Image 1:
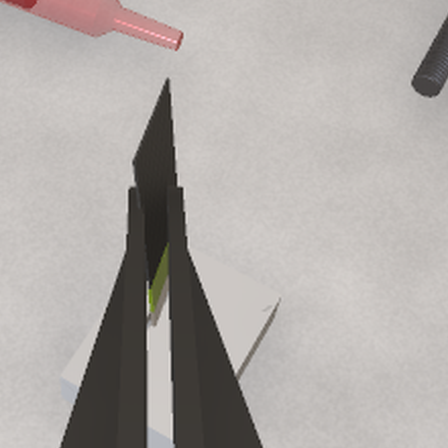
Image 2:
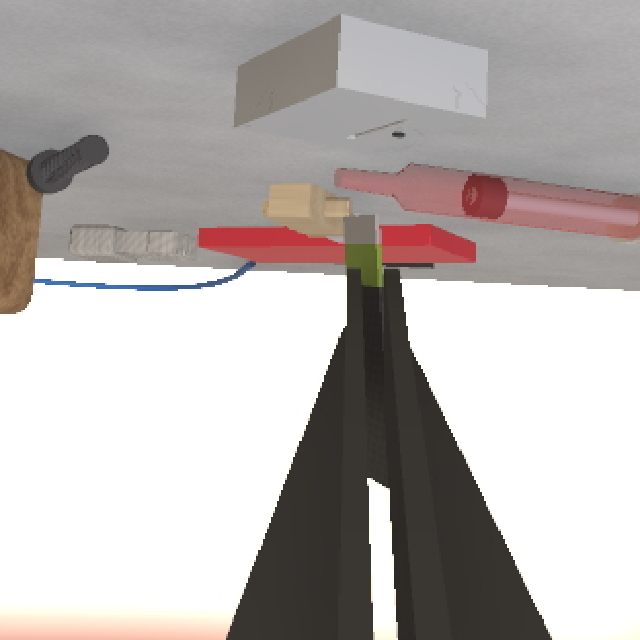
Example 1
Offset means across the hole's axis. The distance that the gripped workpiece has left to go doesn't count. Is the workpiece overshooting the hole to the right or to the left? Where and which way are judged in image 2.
left

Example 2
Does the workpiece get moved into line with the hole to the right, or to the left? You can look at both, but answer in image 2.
right

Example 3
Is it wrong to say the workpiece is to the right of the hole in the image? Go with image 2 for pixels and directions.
Yes

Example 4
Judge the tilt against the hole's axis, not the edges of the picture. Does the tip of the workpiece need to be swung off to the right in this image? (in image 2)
Yes.

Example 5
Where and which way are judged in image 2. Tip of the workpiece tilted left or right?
Left

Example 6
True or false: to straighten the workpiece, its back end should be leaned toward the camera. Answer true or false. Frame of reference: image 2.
true

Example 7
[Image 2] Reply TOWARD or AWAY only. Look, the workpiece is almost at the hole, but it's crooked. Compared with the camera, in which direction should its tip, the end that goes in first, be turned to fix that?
AWAY

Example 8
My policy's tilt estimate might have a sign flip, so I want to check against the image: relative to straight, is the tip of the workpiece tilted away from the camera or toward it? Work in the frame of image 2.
The tip is tilted toward the camera.

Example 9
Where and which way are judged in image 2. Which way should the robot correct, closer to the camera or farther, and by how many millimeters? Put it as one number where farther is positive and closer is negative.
+1.1 mm
